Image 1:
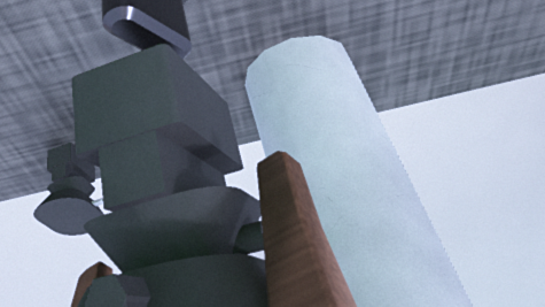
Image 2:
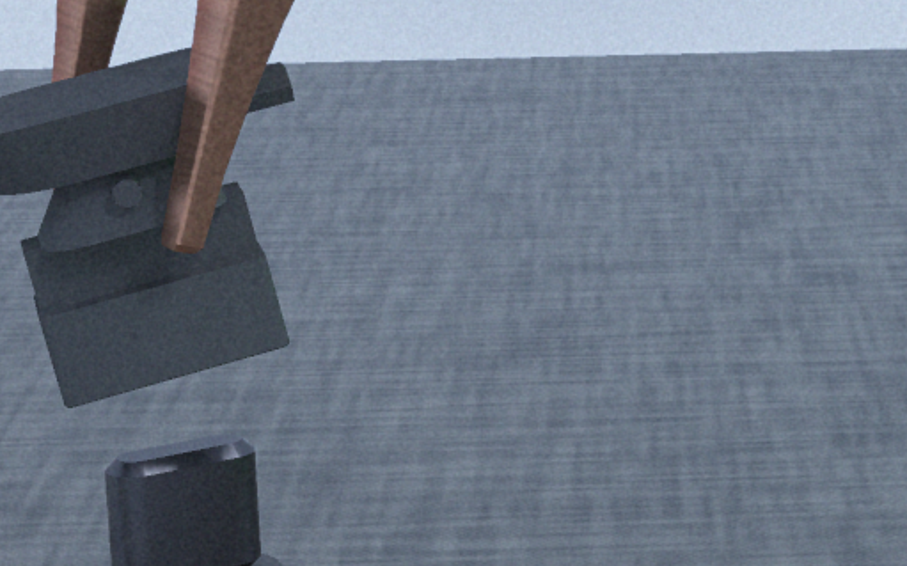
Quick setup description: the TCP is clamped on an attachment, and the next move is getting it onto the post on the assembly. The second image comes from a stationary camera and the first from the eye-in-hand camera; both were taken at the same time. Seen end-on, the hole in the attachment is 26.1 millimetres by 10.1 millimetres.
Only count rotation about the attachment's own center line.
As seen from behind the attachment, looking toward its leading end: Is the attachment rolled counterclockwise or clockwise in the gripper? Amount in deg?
clockwise, 18°
